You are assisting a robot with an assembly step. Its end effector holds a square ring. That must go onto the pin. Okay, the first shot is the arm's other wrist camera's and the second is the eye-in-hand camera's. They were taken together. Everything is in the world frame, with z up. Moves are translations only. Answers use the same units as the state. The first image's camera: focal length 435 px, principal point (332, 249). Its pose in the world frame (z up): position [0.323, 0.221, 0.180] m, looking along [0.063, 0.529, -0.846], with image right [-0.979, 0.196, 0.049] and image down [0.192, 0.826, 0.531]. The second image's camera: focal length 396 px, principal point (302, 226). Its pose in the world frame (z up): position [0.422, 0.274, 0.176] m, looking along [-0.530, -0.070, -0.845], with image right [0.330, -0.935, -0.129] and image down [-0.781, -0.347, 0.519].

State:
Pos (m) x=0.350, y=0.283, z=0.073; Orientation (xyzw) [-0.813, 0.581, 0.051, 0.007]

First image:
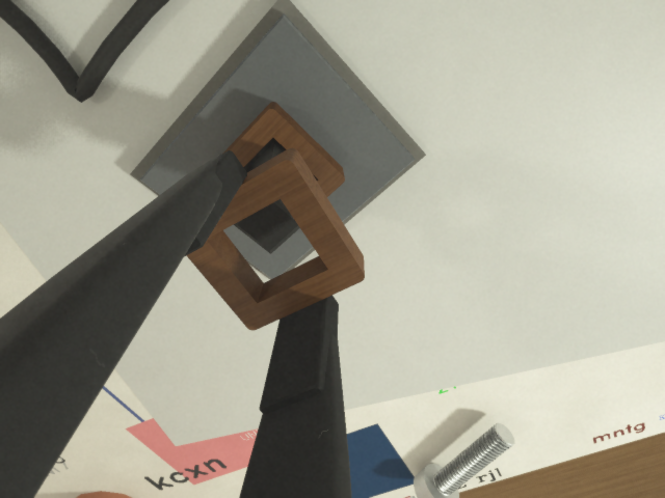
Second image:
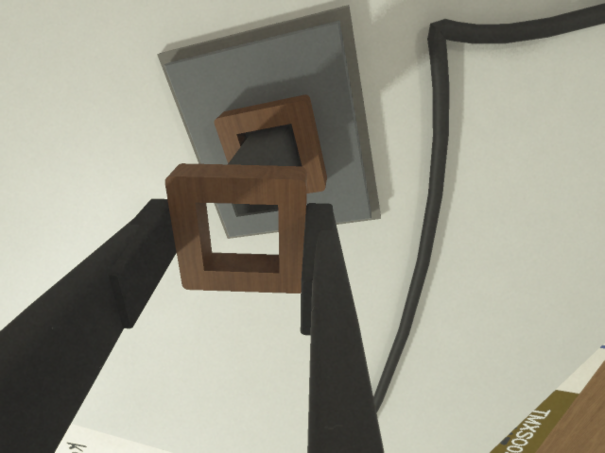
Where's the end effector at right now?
x=0.350, y=0.283, z=0.073

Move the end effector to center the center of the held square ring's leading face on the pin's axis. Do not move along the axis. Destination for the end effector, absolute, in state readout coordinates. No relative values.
x=0.353, y=0.285, z=0.073

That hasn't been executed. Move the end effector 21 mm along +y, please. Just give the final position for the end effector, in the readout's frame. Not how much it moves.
x=0.350, y=0.304, z=0.073
